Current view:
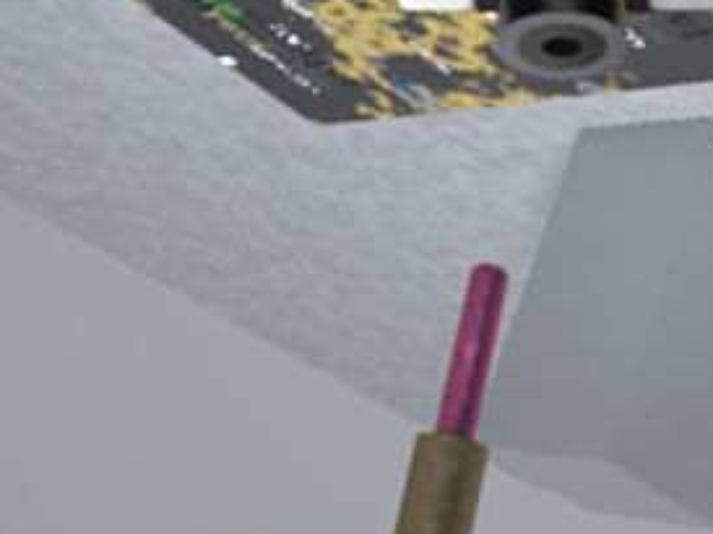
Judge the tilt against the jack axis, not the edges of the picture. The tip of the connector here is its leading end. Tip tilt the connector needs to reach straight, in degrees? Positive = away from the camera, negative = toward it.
+3°
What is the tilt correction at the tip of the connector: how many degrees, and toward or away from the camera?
3° away from the camera
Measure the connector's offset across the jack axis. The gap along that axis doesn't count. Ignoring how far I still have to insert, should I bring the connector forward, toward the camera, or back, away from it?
I should bring it forward.
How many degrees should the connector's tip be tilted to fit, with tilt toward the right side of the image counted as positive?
-11°
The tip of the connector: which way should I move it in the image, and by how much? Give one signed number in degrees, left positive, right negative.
11°
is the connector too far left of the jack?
yes
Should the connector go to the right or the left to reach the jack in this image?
The right
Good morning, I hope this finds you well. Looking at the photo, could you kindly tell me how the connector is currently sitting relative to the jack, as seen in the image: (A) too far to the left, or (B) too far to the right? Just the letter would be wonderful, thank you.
A
